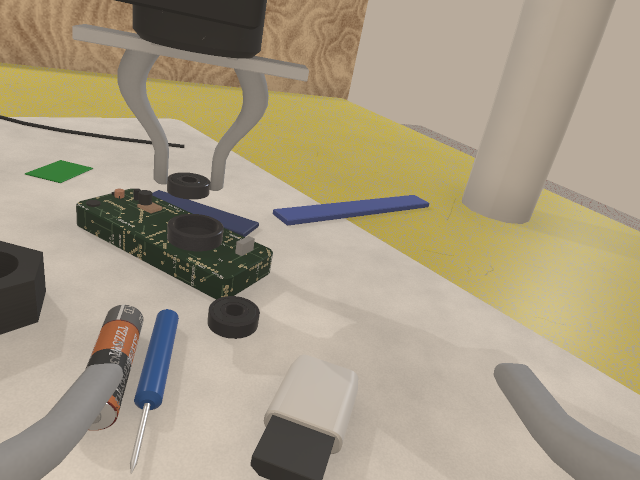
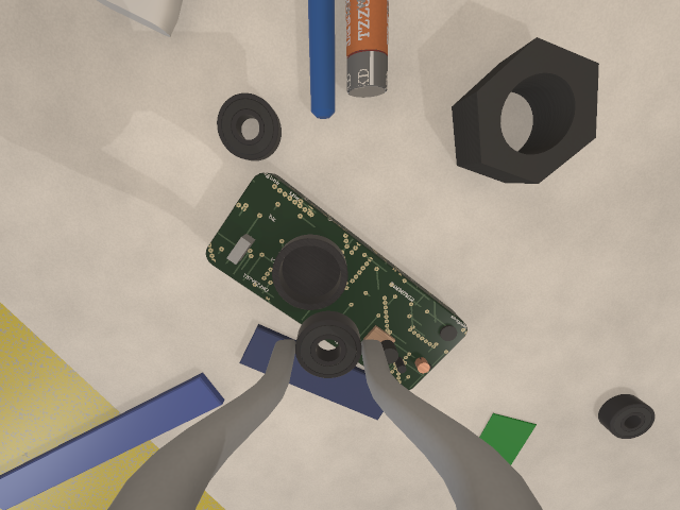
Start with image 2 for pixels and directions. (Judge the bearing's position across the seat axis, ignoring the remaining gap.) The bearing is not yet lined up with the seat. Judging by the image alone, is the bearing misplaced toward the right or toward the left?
Toward the right

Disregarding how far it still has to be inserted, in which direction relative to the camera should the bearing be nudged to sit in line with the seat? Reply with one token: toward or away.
toward

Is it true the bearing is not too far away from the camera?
No

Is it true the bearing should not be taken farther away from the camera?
Yes
